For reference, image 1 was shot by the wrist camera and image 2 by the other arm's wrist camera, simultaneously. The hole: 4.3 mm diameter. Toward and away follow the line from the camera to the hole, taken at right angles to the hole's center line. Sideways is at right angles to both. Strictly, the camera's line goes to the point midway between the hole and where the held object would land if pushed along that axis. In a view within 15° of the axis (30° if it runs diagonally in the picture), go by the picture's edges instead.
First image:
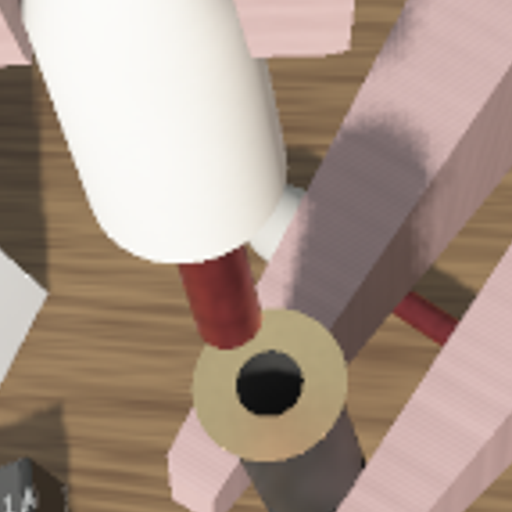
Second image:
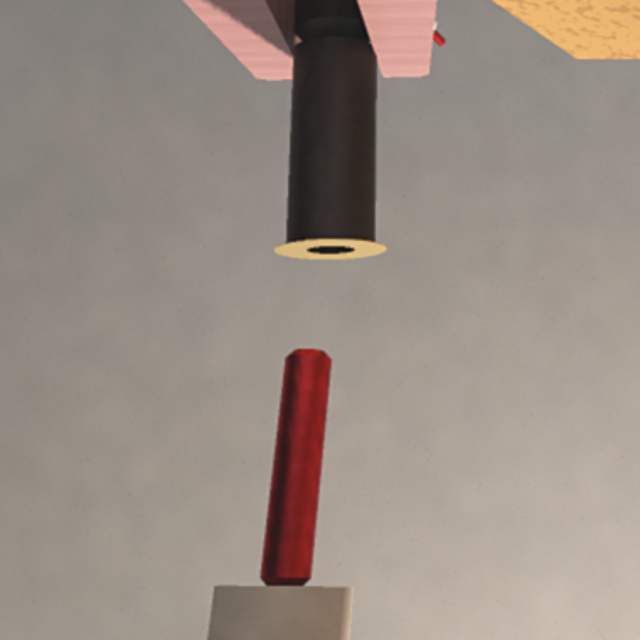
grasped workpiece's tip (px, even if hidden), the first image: (230, 323)
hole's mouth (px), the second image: (330, 249)
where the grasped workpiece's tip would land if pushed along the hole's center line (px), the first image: (251, 367)
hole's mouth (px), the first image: (269, 383)
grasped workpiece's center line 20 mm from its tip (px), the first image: (182, 154)
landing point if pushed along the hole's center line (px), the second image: (312, 249)
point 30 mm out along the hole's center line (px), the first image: (189, 210)
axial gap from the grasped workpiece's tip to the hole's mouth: 0.0088 m
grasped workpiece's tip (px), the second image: (309, 351)
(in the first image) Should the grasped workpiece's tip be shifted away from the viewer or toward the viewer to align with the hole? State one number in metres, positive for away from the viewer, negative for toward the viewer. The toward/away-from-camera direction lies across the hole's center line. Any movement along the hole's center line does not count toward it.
-0.0015
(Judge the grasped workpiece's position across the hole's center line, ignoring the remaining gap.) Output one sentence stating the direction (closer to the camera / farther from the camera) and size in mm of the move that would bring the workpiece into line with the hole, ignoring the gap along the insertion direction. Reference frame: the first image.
Move it 1.5 mm closer to the camera.
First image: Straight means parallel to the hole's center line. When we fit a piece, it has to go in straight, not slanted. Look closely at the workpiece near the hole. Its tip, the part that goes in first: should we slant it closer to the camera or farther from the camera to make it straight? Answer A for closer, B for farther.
B
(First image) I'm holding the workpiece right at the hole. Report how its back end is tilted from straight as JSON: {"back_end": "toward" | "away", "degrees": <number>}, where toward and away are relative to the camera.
{"back_end": "away", "degrees": 6}
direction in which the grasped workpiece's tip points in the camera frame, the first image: [0.03, 0.58, 0.81]
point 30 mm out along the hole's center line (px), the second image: (322, 628)
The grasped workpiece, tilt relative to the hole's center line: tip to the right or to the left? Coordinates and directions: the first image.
left
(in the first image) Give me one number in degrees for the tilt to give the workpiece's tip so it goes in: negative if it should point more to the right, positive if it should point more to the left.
-4°
